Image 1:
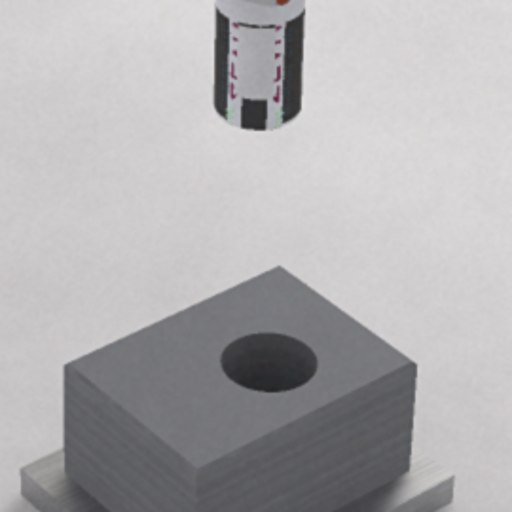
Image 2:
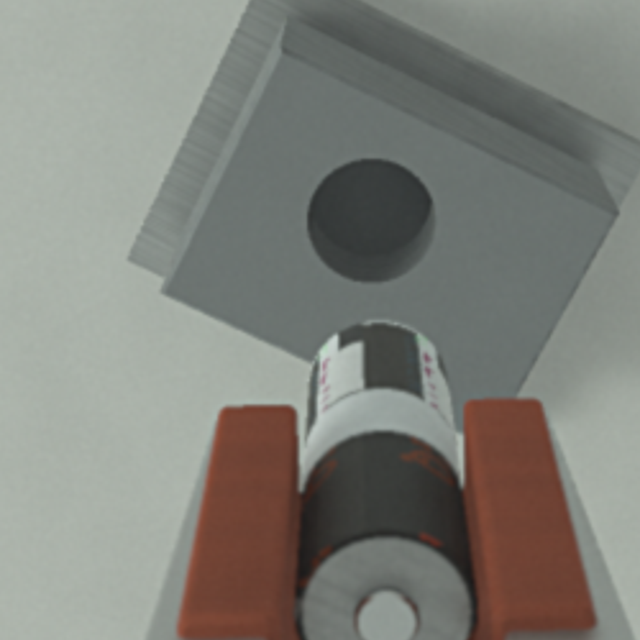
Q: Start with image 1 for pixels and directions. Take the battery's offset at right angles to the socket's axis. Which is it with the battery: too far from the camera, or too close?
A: Too far from the camera, 1.0 mm.

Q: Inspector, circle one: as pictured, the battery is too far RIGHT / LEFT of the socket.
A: Left

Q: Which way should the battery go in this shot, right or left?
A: It should go right.
